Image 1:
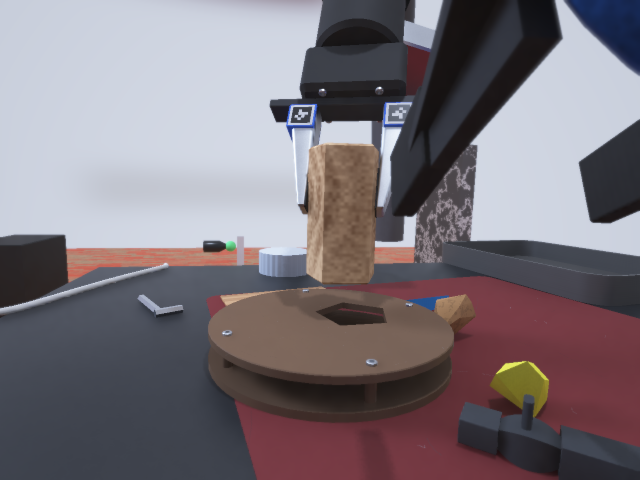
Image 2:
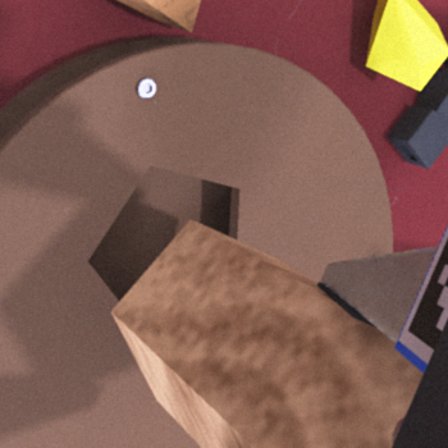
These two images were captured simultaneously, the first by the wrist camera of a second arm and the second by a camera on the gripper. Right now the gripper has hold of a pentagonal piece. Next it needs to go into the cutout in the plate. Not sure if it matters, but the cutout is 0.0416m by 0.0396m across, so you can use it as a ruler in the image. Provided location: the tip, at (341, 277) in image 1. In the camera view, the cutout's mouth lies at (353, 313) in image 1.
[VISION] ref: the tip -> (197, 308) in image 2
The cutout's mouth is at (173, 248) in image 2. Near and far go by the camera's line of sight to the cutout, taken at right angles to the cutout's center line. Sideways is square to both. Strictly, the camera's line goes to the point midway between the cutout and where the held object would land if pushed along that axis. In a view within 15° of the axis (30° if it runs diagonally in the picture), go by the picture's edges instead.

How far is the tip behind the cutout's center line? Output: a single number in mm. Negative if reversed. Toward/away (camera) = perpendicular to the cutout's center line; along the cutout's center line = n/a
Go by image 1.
2.5
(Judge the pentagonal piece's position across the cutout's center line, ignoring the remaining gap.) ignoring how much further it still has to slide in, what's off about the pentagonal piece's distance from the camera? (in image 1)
it's too far
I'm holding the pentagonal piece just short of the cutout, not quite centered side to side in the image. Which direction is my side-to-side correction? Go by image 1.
Rightward.
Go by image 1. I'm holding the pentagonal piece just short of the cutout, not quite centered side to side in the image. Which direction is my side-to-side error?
Leftward.
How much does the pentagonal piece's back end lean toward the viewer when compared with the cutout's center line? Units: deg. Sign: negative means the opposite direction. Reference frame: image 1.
0
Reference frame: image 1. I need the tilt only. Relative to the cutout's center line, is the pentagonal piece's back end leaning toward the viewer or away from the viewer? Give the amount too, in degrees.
0°
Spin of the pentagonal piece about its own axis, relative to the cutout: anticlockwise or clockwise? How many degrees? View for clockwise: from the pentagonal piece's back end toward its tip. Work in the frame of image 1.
Clockwise, 9°
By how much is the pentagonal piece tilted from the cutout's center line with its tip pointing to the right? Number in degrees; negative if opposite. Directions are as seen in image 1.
0
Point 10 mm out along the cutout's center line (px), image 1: (354, 296)
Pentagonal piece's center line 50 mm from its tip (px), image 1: (344, 189)
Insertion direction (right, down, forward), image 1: [-0.02, 0.99, 0.12]
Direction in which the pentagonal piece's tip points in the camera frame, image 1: [-0.02, 0.99, 0.12]
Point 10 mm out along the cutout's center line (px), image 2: (194, 262)
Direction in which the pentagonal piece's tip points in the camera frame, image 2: [-0.45, -0.19, 0.87]
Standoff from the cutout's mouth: 19.8 mm
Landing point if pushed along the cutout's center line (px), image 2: (155, 276)
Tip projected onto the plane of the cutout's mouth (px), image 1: (340, 311)
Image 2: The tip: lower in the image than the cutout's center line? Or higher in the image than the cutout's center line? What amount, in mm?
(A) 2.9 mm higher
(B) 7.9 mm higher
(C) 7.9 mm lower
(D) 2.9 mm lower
C
